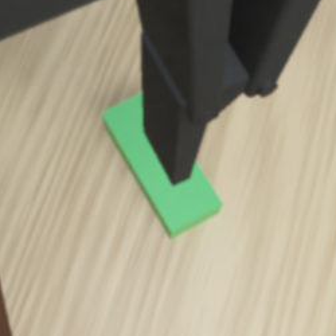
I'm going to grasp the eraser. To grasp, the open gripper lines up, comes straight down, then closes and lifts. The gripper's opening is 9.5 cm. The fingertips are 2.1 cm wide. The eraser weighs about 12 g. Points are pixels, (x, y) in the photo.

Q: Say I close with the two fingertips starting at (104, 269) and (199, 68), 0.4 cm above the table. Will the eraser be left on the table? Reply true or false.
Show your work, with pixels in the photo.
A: Way in: clear.
The fingers overlap it by 0.8 cm from their tips.
Width at the pads: 4.0 cm
Once gripped, the pads press on it head-on.
Weight: about 12 g
Center of mass: (160, 163), 0.3 cm horizontally from the middle of where it's gripped
The pads can hold that.
Answer: false
